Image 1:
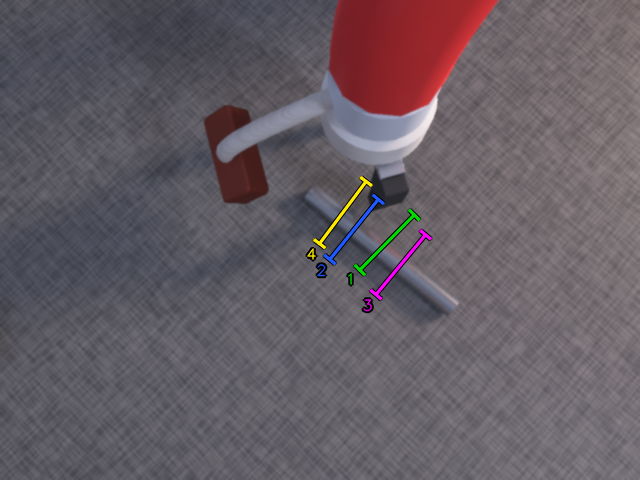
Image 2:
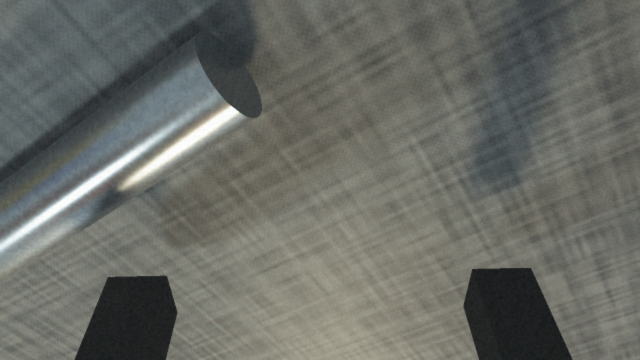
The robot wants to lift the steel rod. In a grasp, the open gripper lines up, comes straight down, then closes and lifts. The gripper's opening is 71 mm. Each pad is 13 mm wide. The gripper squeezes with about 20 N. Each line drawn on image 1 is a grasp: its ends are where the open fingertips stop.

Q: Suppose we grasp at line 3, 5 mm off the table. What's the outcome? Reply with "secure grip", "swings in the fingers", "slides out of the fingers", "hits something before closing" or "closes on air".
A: secure grip
